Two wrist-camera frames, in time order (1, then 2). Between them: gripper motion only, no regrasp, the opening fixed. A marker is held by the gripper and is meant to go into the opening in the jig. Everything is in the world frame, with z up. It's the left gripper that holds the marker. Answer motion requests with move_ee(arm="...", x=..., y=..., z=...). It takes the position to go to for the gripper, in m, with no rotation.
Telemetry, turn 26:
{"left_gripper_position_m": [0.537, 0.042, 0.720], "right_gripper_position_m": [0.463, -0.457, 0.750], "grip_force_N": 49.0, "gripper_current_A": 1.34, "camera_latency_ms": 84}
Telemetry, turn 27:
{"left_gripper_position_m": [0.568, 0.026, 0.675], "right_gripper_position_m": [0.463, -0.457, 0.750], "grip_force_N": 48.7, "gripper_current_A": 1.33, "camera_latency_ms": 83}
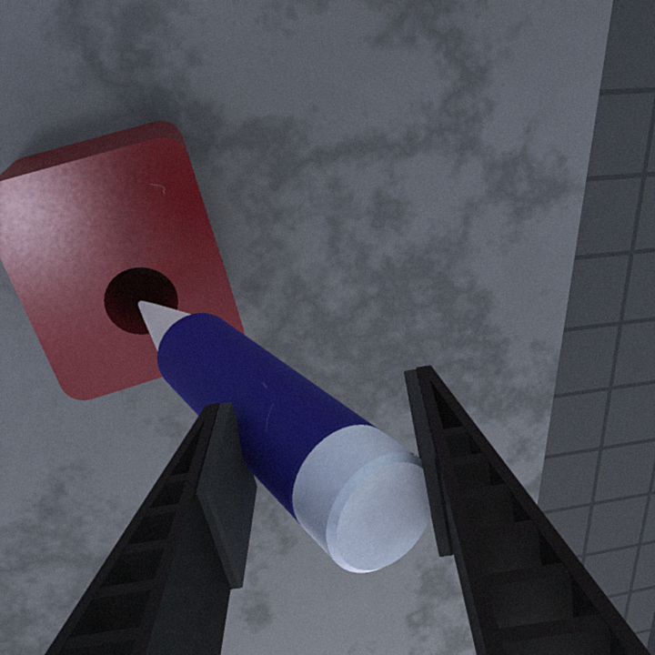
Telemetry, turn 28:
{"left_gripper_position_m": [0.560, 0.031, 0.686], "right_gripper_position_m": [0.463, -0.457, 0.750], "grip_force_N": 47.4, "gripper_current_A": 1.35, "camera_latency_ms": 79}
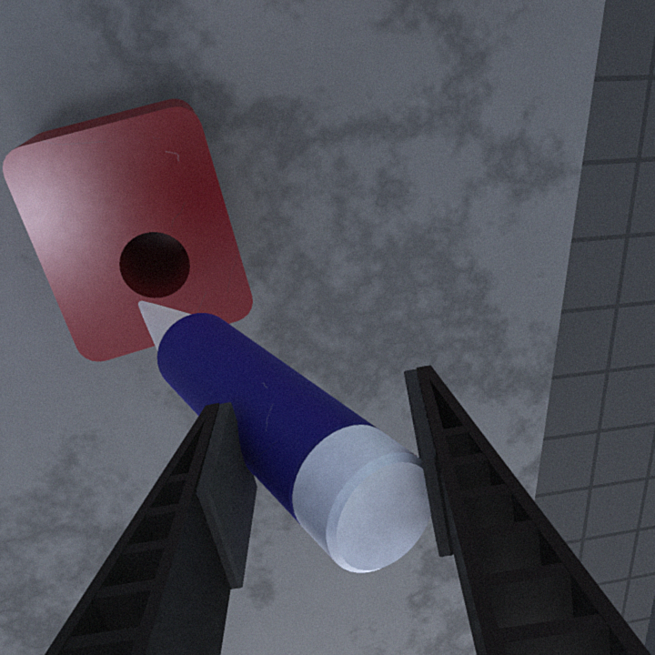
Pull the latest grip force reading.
47.4 N
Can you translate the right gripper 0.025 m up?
move_ee(arm="right", x=0.463, y=-0.457, z=0.775)
